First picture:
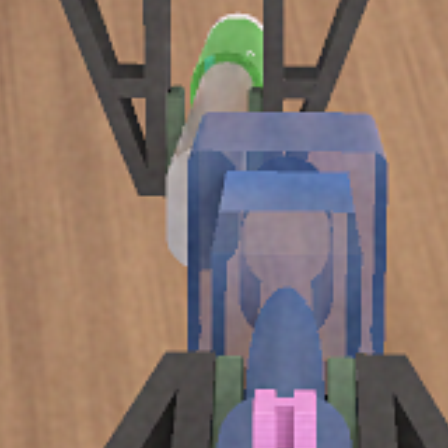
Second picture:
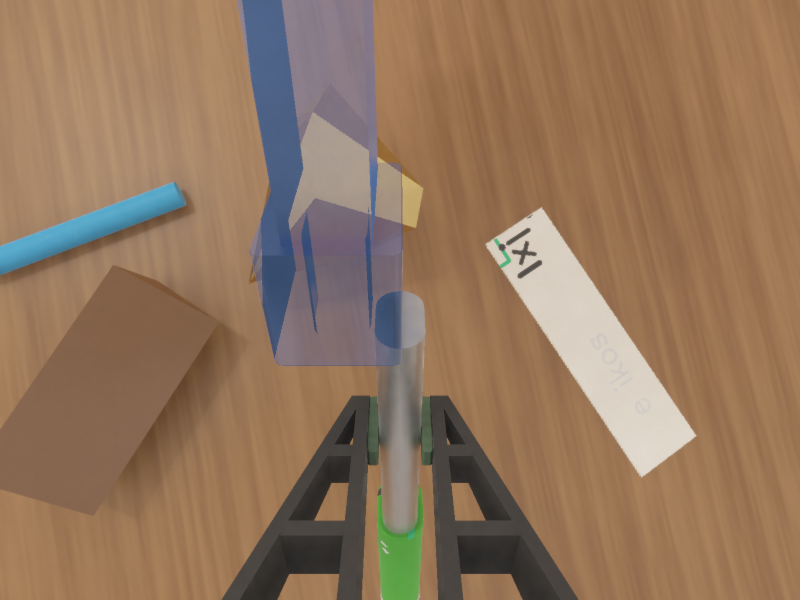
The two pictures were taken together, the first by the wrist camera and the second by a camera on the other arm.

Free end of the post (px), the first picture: [203, 209]
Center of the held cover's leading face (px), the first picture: [286, 223]
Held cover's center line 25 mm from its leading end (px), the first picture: [286, 287]
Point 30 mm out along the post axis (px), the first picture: [185, 285]
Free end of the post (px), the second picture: [399, 318]
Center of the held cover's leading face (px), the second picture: [344, 310]
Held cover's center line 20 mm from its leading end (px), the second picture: [335, 213]
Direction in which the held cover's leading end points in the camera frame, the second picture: [0.00, 0.76, 0.65]
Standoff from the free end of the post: 0 mm
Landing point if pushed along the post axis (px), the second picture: [344, 312]
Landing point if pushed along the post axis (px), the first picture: [286, 222]

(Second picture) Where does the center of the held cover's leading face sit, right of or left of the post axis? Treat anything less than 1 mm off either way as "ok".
Left

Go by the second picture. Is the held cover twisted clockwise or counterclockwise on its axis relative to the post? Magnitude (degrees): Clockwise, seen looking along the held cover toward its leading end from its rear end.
0°

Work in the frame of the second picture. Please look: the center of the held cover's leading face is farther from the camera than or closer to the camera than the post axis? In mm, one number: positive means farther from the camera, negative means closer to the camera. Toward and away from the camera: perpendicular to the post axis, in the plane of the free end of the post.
2

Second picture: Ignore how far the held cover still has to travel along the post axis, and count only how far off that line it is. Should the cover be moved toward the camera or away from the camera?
toward the camera
